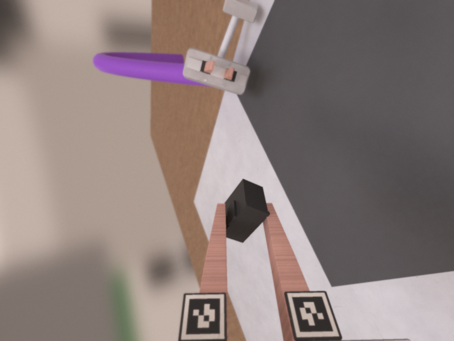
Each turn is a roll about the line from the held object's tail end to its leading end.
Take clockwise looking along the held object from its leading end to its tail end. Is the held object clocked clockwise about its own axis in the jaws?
no
